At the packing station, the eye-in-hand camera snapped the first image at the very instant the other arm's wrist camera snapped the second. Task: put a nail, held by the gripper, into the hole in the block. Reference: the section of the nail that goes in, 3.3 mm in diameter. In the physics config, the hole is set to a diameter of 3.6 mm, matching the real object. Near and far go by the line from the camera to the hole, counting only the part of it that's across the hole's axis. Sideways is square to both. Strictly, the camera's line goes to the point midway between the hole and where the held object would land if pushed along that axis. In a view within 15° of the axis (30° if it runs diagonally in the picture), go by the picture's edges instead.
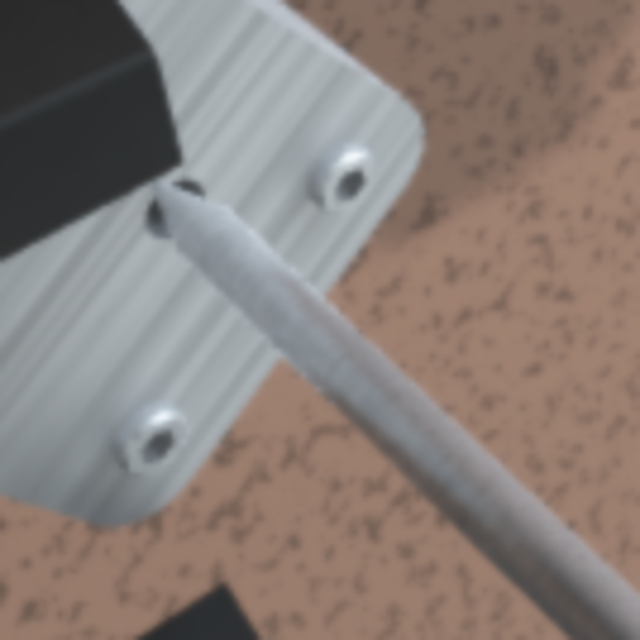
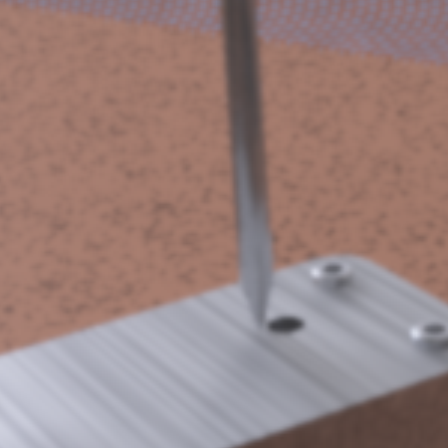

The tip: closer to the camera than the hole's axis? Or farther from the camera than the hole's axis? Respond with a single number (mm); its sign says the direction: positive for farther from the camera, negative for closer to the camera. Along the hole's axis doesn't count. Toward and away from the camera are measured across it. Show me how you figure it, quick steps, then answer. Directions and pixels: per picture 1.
Picture 1: tip at [155, 185], hole at [174, 209]
Picture 2: tip at [259, 327], hole at [285, 324]
Let g be the gap along the axis, d the offset away from picture 1's camera, and s the offset downward in picture 1
s ≈ -0.2 mm
In picture 1 it looks -1.6 mm out along the axis: 0.73 g + 0.68 d = -1.6
In picture 2 it looks -2.5 mm across the axis (right is positive): 0.95 d + 0.32 s = -2.5
Solving: g = 0.2 mm, d = -2.6 mm
Answer: -2.6
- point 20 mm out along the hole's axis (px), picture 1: [394, 416]
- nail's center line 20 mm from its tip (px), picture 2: [246, 127]
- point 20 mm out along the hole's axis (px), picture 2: [272, 124]
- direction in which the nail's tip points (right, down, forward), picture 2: [0.06, 0.88, 0.46]
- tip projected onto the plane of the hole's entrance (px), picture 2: [259, 329]
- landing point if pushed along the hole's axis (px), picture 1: [154, 183]
